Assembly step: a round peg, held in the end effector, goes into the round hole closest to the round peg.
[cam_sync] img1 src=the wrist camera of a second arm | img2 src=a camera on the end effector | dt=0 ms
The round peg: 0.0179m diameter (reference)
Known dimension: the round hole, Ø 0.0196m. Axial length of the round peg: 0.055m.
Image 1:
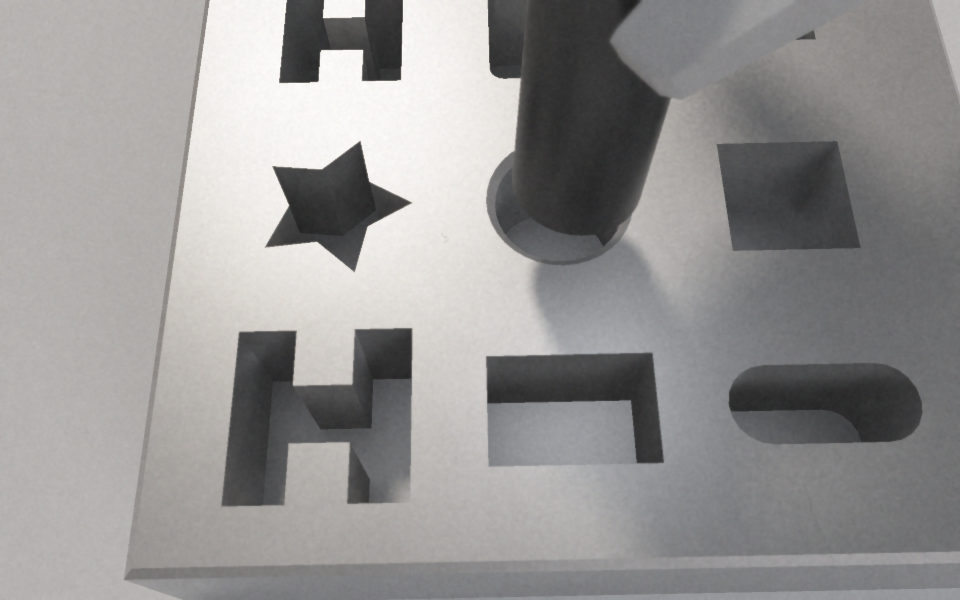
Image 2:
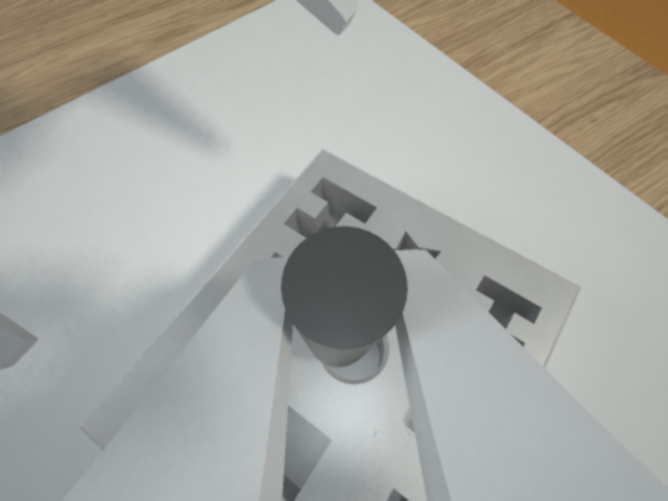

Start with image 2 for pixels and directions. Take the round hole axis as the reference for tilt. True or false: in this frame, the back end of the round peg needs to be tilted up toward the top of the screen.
True

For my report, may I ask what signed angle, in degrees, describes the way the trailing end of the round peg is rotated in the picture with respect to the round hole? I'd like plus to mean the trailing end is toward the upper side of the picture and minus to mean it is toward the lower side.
-4°
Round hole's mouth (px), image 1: (559, 199)

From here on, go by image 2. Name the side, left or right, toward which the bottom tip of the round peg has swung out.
left

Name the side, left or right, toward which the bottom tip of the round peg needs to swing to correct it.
right
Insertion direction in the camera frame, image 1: [0.01, 0.41, 0.91]
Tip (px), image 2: (338, 334)
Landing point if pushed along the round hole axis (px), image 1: (569, 224)
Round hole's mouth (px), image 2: (353, 346)

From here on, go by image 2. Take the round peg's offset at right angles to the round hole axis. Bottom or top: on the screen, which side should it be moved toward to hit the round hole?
bottom

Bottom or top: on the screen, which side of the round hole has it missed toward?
top
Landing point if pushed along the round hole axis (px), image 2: (339, 342)
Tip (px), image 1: (576, 180)
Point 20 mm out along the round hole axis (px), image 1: (569, 120)
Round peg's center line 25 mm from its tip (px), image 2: (340, 319)
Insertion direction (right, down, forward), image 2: [0.04, 0.41, 0.91]
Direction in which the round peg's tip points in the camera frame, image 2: [0.00, 0.35, 0.94]

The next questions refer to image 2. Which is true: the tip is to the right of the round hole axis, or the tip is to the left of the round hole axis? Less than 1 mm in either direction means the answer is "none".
Left

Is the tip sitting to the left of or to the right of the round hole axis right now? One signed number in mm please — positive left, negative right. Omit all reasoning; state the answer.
+4.3
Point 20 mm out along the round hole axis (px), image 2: (354, 333)

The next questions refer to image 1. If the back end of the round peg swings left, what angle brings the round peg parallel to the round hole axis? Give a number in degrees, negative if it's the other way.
+1
